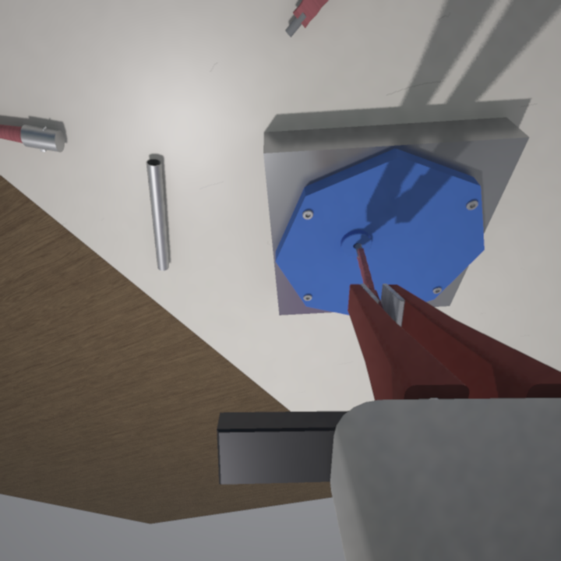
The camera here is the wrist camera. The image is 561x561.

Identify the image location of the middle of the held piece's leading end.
[358, 245]
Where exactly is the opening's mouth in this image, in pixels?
[356, 246]
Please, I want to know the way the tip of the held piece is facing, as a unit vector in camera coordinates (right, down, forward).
[-0.03, -0.73, 0.68]
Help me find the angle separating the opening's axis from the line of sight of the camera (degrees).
43
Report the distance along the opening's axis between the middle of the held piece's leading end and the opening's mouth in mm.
1.4 mm
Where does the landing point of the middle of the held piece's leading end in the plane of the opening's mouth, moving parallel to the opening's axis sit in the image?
[357, 243]
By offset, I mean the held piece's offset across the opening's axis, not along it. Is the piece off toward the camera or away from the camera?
toward the camera
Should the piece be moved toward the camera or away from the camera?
away from the camera
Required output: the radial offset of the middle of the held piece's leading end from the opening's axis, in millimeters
1.6
